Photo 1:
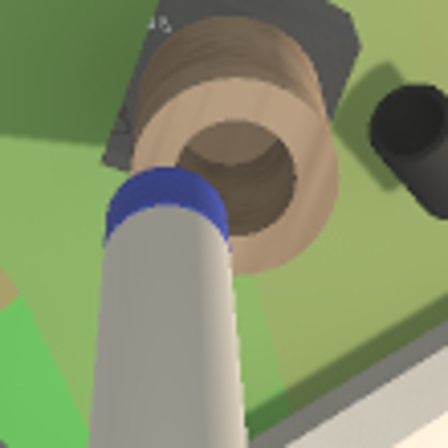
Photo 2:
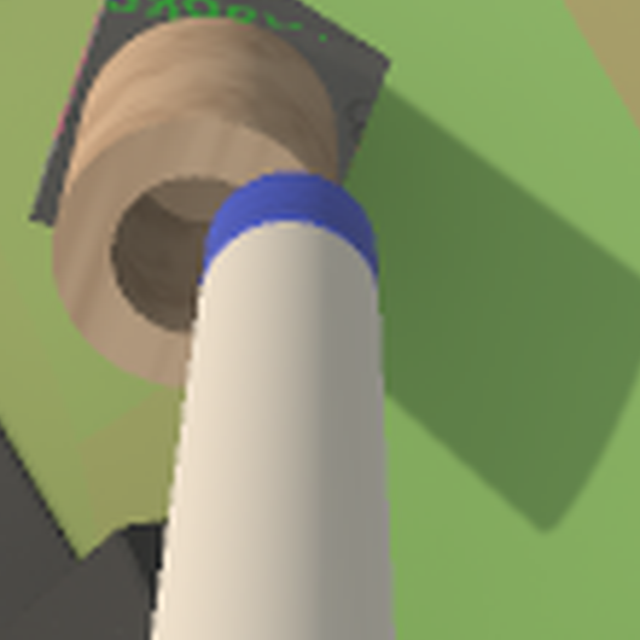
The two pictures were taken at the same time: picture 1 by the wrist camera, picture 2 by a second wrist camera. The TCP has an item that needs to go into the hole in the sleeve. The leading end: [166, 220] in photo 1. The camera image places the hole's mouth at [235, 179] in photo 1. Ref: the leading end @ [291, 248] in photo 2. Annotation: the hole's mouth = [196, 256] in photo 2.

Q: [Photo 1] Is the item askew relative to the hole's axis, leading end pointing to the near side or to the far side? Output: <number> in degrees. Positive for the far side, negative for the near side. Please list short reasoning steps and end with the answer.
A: If it were straight, the item would be seen about 20° from end-on
It's seen about 21° from end-on
Its back end leans 21 - 20 = 1° to the far side, so its leading end points to the near side
So: -1

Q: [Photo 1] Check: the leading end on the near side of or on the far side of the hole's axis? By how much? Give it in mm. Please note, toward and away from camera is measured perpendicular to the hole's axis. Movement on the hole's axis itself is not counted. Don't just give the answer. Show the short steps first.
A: Photo 1: leading end at [166, 220], hole at [235, 179]
Photo 2: leading end at [291, 248], hole at [196, 256]
Let g be the gap along the axis, d the offset away from photo 1's camera, and s the offset to the right in photo 1
s ≈ -8.5 mm
In photo 1 it looks 4.3 mm out along the axis: 0.32 g + 0.95 d + 0.06 s = 4.3
In photo 2 it looks -1.5 mm out along the axis: 0.36 g - 0.92 d + 0.12 s = -1.5
Solving: g = 6.2 mm, d = 3.0 mm
So: 3.0 mm to the far side

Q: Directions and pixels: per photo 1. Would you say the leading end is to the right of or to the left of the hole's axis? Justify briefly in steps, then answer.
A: Leading end at [166, 220], hole at [235, 179]
Gap along the axis ≈ 6.2 mm
Pushed straight in, it lands at [166, 203]
Its miss has a component of 68.6 px left
Scale that way ≈ 8.06 px/mm
Offset = 68.6 / 8.06 = 8.5 mm
So: left
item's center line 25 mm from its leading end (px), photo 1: [166, 304]
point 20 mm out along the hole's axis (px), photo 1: [239, 235]
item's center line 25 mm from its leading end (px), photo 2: [286, 357]
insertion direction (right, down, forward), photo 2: [-0.01, -0.35, 0.94]
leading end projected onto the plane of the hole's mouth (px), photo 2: [291, 223]

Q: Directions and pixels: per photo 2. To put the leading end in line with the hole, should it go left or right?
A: left

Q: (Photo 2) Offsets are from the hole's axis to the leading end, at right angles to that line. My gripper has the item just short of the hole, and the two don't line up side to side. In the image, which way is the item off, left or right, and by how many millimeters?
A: Right, 8.3 mm
